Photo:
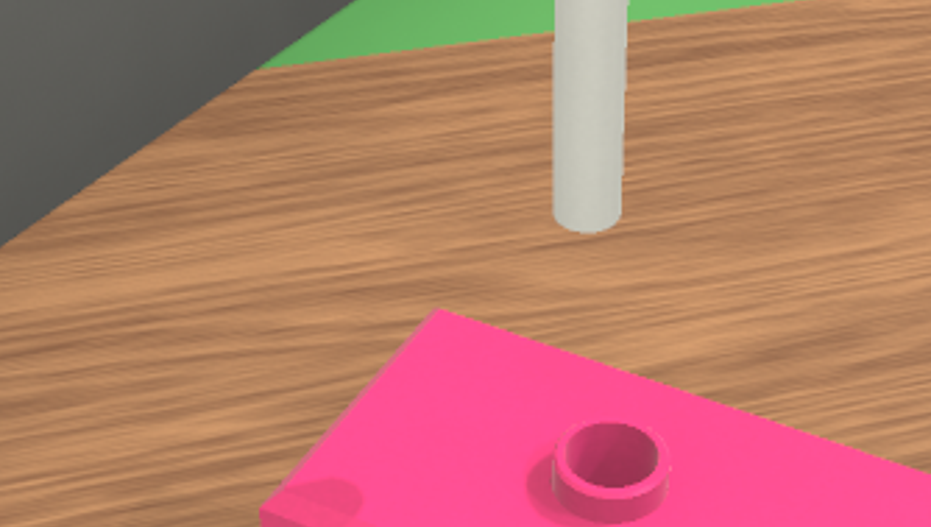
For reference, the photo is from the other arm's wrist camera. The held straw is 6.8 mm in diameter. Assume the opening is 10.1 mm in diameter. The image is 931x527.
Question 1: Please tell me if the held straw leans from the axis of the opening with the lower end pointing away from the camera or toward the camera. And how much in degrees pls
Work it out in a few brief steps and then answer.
Lower end at (587, 211)
20 mm back along its center line: (590, 43)
If it were straight, that would be at (595, 40)
The difference has a component of 3.3 px toward the camera
At about 5.62 px/mm, that's 3.3 / 5.62 = 0.6 mm
Its rear end leans asin(0.6 / 20) = 2° that way, so its lower end points away from the camera
Answer: 2° away
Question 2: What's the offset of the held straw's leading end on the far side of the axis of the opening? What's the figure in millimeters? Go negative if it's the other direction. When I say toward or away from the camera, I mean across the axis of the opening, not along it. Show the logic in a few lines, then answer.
Lower end at (587, 211), opening at (611, 454)
Gap along the axis ≈ 27.9 mm
Pushed straight in, it lands at (577, 418)
Its miss has a component of 33.9 px away from the camera
Scale that way ≈ 6.39 px/mm
Offset = 33.9 / 6.39 = 5.3 mm
Answer: 5.3
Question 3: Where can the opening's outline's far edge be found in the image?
(613, 422)
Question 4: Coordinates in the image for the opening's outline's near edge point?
(610, 487)
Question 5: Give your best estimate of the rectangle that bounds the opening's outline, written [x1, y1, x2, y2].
[564, 422, 659, 487]
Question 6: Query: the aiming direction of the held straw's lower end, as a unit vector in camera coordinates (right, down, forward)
[-0.04, 0.79, 0.62]
